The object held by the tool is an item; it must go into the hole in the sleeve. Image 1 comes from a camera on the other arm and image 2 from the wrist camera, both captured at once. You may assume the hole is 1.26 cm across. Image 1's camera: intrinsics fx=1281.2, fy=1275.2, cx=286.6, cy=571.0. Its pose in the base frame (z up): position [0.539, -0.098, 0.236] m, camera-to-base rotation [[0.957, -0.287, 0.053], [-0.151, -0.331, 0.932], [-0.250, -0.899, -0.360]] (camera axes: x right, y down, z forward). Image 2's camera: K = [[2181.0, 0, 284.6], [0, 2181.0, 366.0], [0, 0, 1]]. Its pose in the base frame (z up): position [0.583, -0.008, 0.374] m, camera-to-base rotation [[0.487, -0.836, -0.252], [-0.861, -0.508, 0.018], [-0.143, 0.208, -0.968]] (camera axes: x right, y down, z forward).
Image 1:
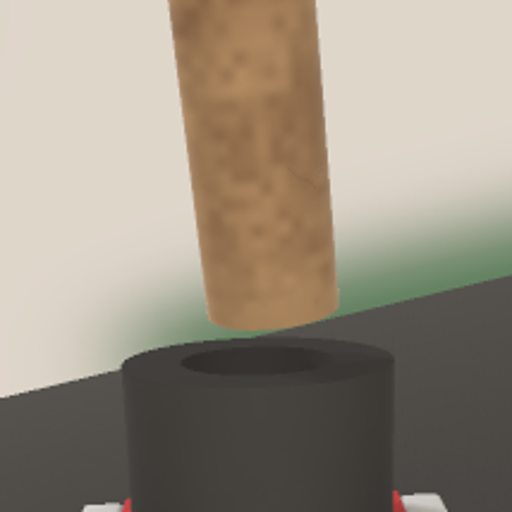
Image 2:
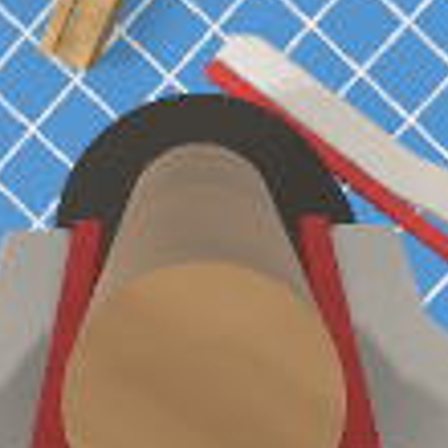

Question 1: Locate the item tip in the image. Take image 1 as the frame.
[273, 309]
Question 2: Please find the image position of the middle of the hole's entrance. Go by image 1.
[257, 360]
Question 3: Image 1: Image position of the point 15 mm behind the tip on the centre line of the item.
[253, 115]
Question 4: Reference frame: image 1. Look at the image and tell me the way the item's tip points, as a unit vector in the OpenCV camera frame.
[0.09, 0.88, 0.47]
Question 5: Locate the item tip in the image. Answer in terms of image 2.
[200, 216]
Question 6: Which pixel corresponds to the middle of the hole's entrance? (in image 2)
[200, 239]
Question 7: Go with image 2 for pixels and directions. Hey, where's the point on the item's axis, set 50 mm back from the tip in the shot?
[202, 304]
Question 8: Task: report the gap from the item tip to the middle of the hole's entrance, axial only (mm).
3.9 mm
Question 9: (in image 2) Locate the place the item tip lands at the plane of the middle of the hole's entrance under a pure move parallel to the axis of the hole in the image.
[204, 219]
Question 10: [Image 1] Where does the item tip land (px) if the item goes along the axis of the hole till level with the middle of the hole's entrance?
[274, 358]
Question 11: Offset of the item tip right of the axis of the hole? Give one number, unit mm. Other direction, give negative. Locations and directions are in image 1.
1.4
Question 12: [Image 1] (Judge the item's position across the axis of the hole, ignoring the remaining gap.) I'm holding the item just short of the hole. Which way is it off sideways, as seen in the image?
Right.
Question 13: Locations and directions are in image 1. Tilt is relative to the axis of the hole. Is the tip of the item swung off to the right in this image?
Yes.
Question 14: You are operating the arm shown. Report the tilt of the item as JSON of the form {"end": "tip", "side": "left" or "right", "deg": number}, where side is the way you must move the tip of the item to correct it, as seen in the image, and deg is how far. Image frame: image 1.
{"end": "tip", "side": "left", "deg": 4}
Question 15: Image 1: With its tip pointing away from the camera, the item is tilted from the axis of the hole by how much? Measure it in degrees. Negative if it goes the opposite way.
8
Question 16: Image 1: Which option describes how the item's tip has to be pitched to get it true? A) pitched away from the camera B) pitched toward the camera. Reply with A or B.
B
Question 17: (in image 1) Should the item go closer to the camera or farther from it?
Closer
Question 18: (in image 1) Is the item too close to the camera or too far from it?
Too far
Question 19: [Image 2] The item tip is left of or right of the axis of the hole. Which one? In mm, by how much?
right, 0.3 mm
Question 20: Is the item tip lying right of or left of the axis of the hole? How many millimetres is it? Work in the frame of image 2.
right, 0.3 mm
